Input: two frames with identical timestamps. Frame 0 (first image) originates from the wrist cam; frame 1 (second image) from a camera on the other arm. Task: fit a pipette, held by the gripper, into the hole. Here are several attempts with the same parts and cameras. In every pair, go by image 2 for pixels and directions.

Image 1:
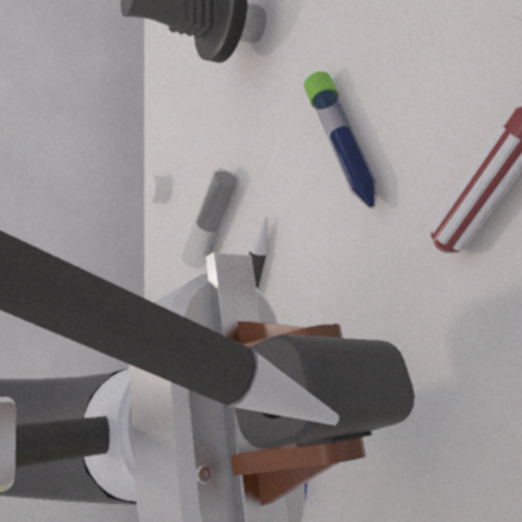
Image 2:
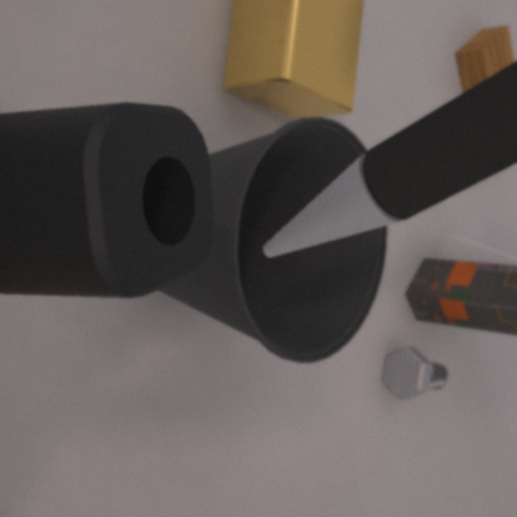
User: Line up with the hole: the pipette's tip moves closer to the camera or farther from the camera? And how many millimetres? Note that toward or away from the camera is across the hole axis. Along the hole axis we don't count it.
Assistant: 19.6 mm closer

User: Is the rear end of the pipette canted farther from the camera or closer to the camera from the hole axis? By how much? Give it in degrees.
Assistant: 15° closer

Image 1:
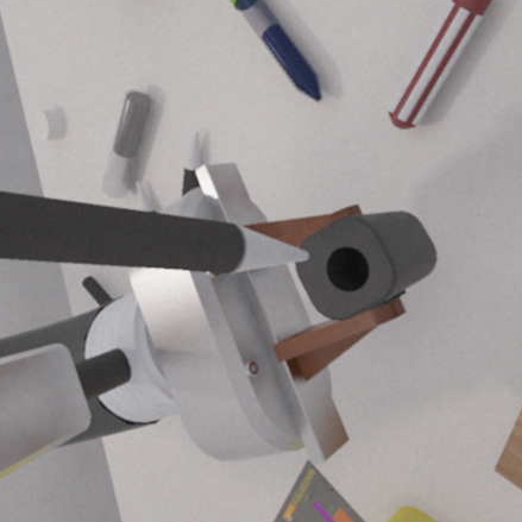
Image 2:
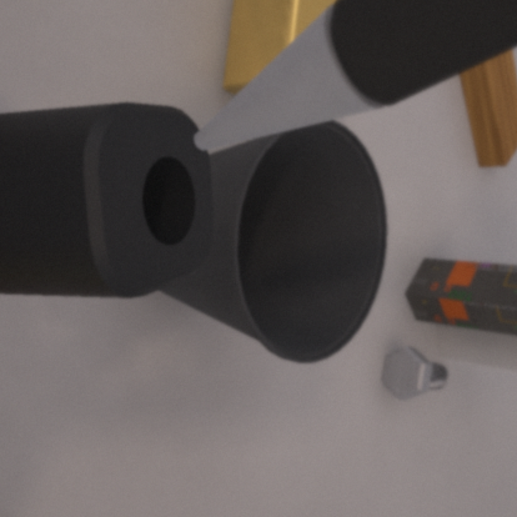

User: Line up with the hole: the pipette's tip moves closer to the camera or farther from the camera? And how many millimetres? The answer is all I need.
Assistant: 4.9 mm farther

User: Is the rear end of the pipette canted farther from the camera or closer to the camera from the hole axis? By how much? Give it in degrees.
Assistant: 14° closer

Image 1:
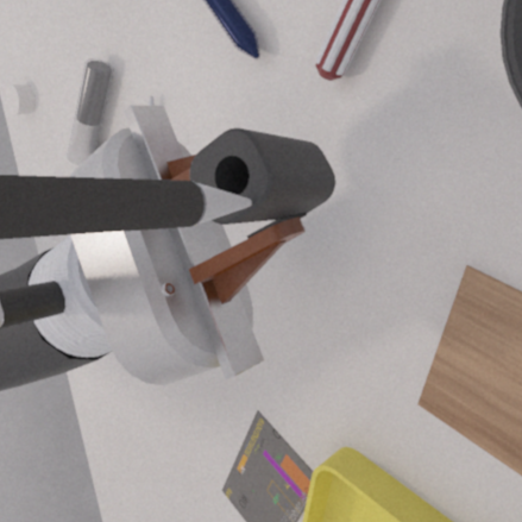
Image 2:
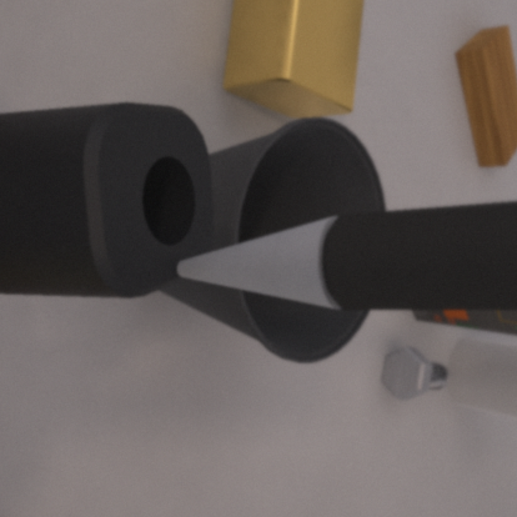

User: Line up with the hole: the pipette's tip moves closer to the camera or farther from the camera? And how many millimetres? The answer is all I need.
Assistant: 2.4 mm closer

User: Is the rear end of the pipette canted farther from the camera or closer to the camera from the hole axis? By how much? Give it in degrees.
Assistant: 6° closer
